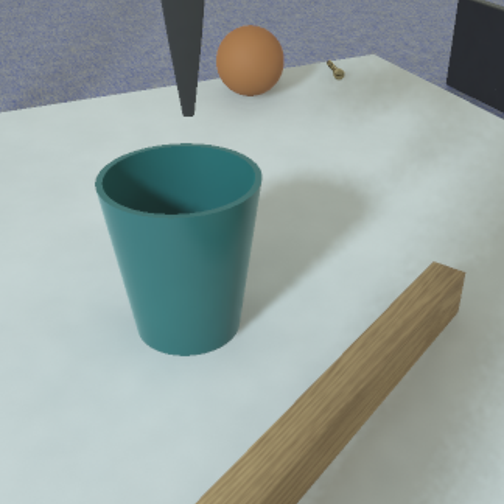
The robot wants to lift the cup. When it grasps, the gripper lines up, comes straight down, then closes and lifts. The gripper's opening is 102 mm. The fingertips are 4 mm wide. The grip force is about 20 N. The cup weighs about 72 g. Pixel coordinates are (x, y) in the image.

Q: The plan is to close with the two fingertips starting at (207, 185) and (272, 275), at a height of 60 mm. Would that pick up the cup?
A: No.
